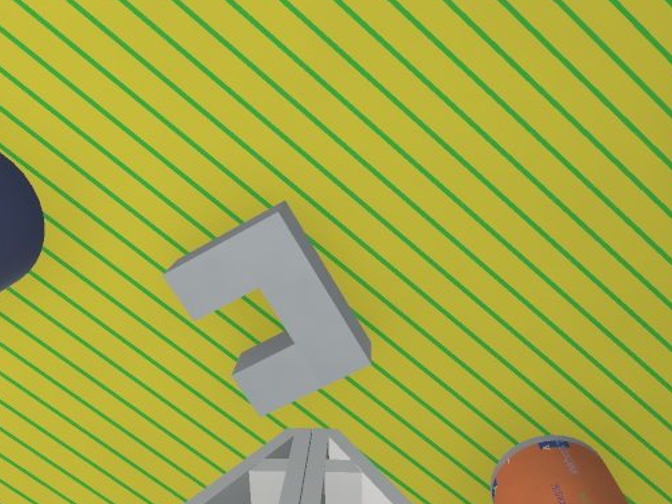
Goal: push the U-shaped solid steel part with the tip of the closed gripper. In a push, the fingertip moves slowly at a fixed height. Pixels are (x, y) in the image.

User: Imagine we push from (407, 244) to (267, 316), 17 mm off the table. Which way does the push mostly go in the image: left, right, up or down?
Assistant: left

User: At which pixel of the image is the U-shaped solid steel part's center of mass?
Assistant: (278, 307)

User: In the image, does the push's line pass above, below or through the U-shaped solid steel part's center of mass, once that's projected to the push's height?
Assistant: Through it

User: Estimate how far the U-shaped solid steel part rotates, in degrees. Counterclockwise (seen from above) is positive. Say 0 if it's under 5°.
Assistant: 0
